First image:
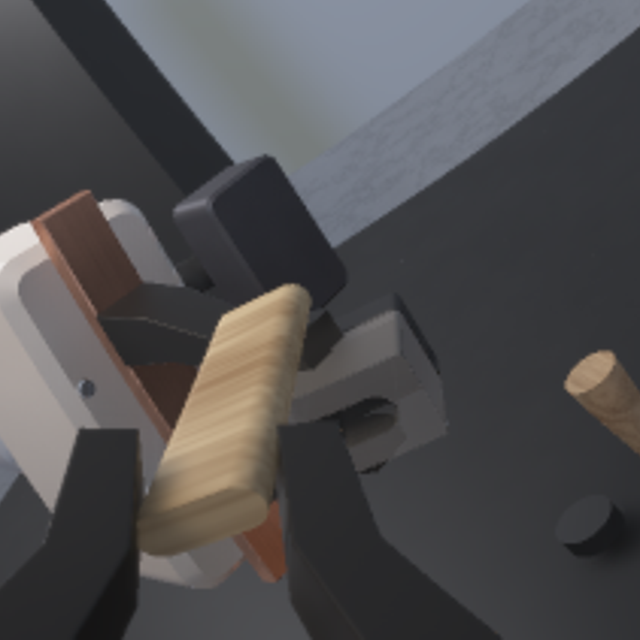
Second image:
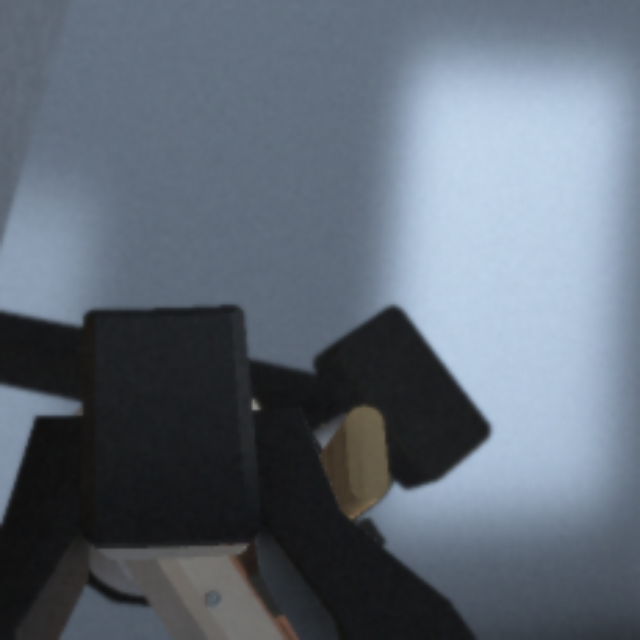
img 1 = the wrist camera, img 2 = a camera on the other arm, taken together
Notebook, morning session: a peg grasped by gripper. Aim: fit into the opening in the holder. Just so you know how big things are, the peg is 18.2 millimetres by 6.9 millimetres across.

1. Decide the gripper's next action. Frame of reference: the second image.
Twist the peg 3 degrees clockwise, as seen from its rear end. Shift the peg 33.5 mm to the left and 1.6 mm toward the bottom of the picture. Then guide it straight in.
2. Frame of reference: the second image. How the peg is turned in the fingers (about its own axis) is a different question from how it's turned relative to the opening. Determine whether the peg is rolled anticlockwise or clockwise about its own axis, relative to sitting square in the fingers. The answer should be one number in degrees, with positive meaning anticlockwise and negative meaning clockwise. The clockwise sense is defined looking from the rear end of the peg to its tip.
30
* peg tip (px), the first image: [264, 314]
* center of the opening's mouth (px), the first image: [348, 427]
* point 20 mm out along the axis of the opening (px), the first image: [345, 479]
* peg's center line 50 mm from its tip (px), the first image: [220, 455]
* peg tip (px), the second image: [367, 453]
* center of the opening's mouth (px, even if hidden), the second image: [170, 463]
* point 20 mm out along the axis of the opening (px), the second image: [171, 480]
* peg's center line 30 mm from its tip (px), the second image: [339, 481]
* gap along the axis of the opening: 8.8 mm
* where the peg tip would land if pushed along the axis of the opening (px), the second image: [376, 443]
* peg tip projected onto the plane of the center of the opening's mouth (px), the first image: [269, 296]
